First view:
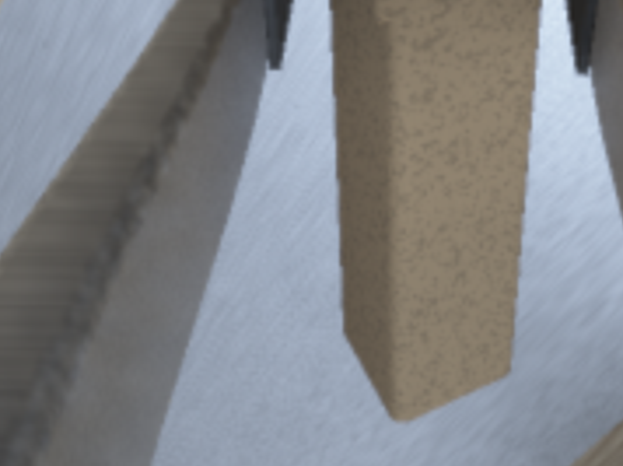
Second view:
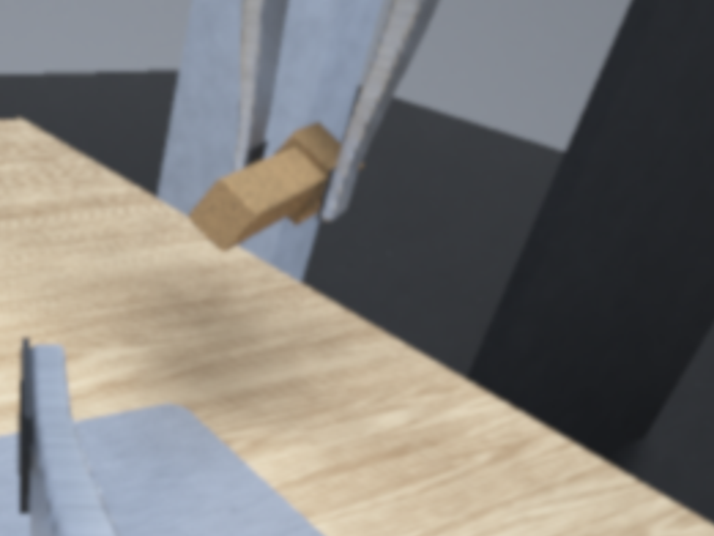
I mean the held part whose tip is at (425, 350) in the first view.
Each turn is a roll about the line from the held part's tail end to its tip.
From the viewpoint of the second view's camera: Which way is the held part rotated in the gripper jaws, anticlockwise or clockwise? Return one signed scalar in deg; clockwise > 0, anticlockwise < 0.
28.2
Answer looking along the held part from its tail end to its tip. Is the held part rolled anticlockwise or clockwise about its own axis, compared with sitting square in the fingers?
anticlockwise
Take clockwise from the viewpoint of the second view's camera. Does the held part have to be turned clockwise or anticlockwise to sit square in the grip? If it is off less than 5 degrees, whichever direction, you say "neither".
anticlockwise
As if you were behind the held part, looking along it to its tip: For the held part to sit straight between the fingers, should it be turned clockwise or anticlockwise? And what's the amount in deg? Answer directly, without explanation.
28.2 degrees clockwise
